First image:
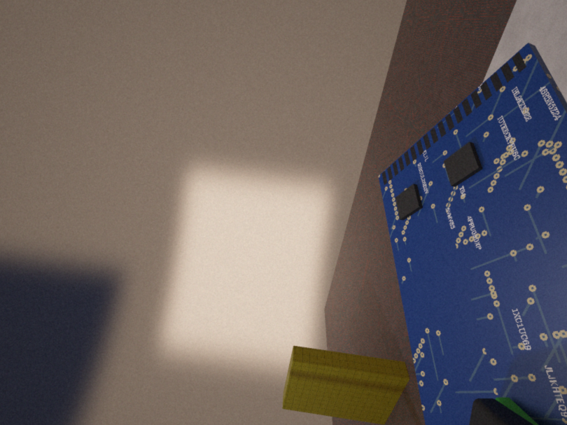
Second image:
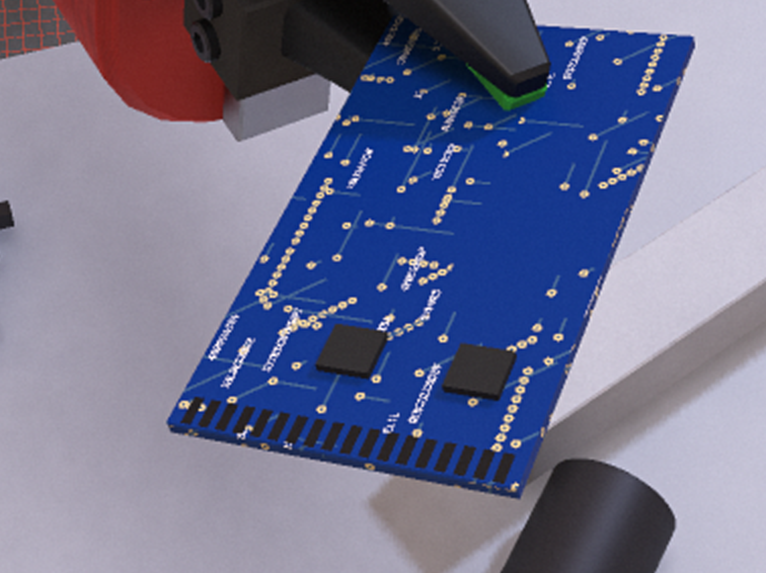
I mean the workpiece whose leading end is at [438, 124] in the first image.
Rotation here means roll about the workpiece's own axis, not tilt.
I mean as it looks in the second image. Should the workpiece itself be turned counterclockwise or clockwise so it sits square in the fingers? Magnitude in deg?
clockwise, 18°

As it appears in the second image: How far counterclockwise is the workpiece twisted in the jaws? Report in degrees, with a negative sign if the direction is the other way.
18

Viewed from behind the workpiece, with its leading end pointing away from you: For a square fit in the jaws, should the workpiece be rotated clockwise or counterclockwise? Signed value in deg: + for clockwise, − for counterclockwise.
-18
